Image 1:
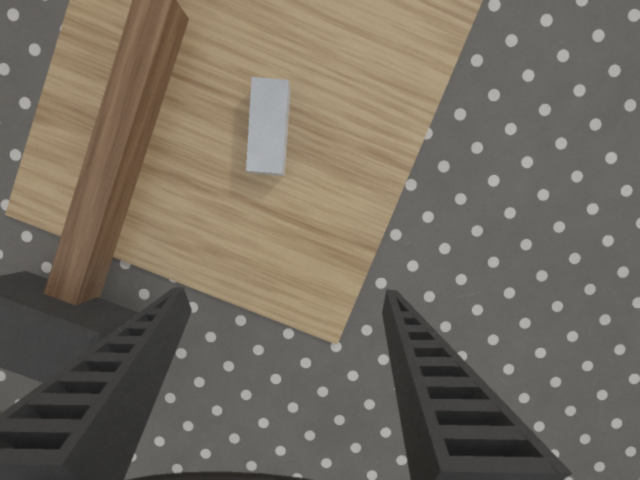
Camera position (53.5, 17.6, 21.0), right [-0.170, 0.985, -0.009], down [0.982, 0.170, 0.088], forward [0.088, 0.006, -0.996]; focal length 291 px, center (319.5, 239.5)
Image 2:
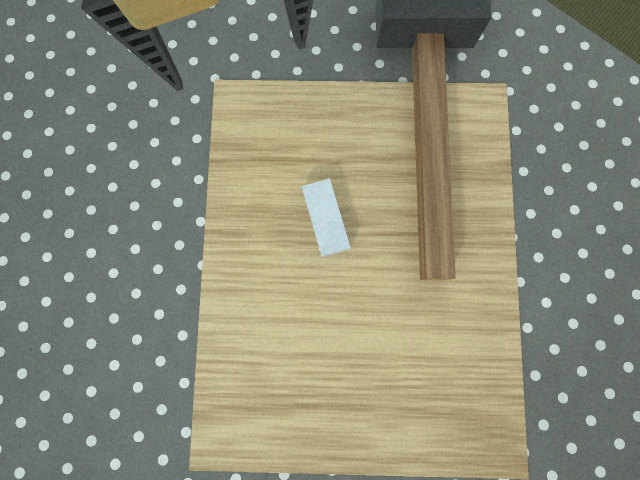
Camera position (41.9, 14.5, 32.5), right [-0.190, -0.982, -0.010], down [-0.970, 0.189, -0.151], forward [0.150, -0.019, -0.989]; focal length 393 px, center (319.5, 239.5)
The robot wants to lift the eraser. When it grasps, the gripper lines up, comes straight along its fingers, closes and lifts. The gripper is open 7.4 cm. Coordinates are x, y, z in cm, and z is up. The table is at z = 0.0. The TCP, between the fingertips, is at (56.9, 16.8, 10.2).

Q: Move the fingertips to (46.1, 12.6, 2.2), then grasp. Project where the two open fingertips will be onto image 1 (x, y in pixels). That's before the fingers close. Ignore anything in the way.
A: (204, 81) and (323, 81)

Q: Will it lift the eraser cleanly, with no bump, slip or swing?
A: No.

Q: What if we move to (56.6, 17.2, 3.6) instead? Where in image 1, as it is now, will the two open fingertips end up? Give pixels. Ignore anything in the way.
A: (245, 263) and (368, 264)

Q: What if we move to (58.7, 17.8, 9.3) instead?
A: (216, 338) and (394, 340)
